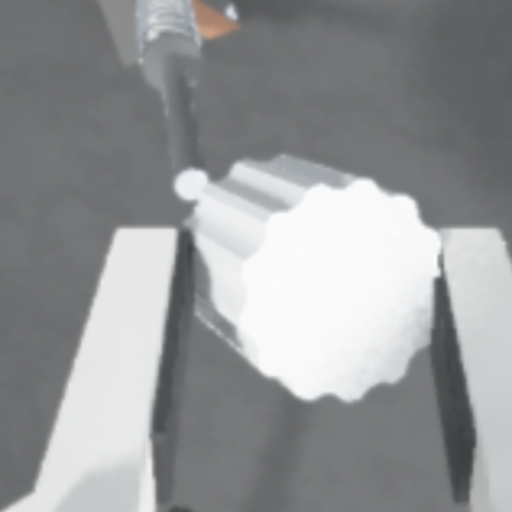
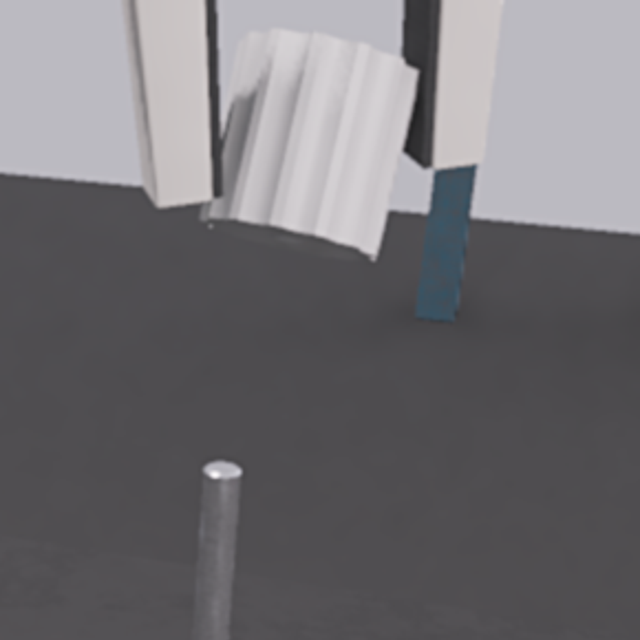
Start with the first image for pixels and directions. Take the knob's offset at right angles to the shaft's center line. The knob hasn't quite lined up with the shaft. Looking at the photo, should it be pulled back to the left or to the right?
It should be pulled back to the left.
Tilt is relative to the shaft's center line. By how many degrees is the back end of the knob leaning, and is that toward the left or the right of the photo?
16°, toward the right.
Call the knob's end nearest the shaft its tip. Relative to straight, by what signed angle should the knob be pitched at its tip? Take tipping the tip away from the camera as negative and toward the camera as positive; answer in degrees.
+12°
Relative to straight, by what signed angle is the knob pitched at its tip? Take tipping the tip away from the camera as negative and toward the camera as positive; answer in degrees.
-12°
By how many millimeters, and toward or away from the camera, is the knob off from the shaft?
2.9 mm toward the camera.
